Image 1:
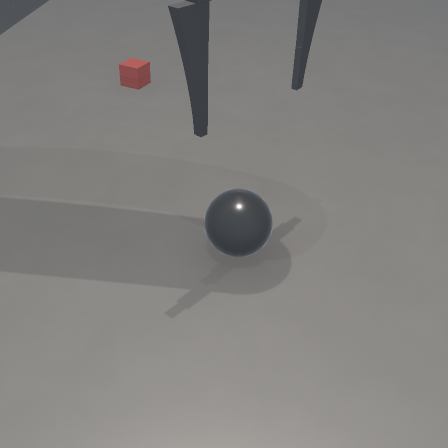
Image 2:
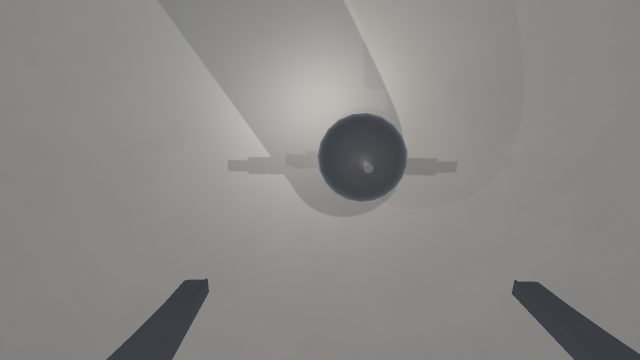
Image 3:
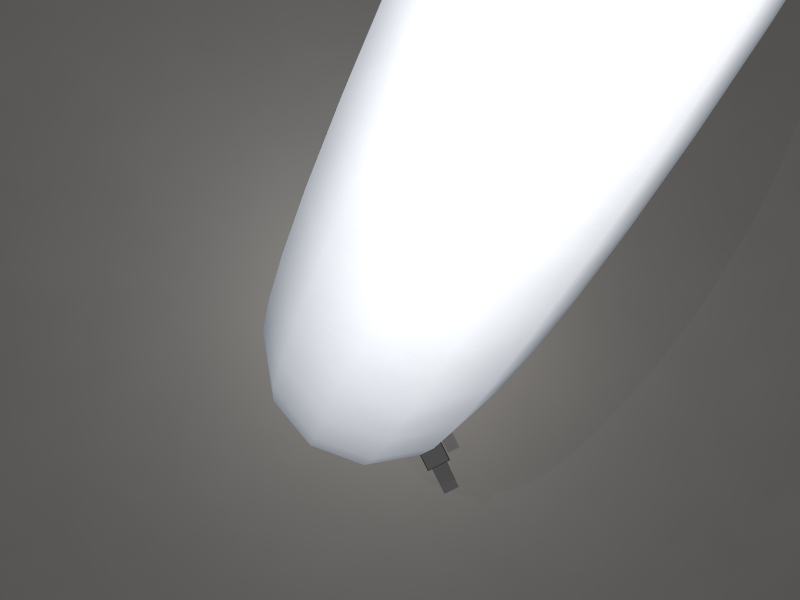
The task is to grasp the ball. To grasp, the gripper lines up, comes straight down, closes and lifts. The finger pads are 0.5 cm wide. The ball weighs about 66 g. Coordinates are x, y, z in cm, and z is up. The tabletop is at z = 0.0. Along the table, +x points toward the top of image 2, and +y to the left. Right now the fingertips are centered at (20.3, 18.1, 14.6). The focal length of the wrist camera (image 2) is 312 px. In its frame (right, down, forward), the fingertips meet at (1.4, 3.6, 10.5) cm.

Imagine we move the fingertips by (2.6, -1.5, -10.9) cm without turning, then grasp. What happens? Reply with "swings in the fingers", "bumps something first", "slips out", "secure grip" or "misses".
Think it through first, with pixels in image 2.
Open fingertips: (284, 148) and (442, 149)
Their height above the table: 3.7 cm
Way in: clear.
The fingers overlap it by 2.2 cm from their tips.
Width at the pads: 5.5 cm
Once gripped, the pads press on it about 15° from head-on.
Weight: about 66 g
Center of mass: (361, 157), 0.7 cm horizontally from the middle of where it's gripped
The pads can hold that.
Answer: secure grip
